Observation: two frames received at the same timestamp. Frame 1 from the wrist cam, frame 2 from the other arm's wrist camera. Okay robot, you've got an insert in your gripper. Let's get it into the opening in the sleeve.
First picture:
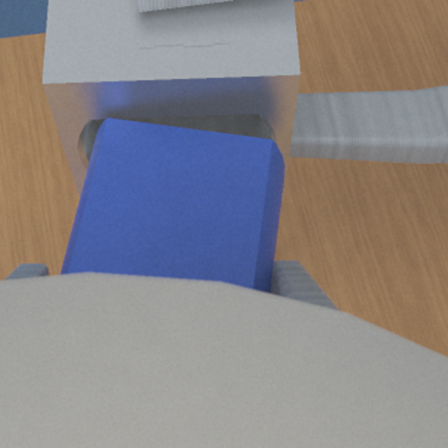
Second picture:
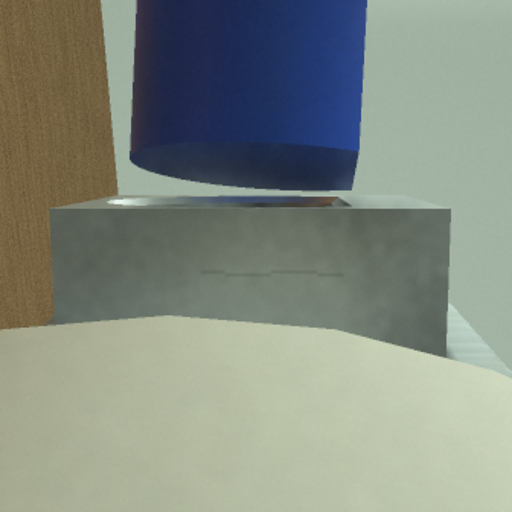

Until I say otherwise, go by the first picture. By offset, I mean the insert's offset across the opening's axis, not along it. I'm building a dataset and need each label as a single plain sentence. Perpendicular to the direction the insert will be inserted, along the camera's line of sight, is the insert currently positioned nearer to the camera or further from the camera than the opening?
It is positioned nearer to the camera.
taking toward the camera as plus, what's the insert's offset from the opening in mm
+2.5 mm
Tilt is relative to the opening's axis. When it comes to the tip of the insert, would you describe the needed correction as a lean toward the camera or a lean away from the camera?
Toward
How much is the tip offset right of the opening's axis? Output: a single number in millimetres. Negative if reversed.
2.2
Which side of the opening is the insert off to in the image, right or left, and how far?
Right, 2.2 mm
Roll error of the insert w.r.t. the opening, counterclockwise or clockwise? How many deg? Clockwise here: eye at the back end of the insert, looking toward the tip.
3° clockwise
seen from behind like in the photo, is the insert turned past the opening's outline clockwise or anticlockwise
clockwise
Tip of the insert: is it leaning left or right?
Right.
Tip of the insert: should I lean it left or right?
Left.
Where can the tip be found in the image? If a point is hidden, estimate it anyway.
(189, 163)
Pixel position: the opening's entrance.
(178, 153)
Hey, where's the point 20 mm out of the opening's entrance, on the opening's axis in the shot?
(178, 241)
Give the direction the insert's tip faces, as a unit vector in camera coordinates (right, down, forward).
[0.15, -0.88, 0.45]
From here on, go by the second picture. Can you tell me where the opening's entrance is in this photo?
(256, 200)
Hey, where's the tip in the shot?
(273, 169)
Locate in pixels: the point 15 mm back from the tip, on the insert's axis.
(279, 53)
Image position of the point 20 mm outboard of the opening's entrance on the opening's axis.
(255, 44)
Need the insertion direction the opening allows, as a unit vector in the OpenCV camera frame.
[0.00, 0.98, 0.20]
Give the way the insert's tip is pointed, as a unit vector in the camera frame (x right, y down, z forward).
[-0.05, 1.00, 0.04]
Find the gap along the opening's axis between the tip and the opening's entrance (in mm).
4.1
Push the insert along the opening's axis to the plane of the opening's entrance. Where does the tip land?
(273, 201)
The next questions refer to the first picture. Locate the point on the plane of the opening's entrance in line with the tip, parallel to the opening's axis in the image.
(189, 145)
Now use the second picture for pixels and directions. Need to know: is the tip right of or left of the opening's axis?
right
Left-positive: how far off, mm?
-2.3 mm
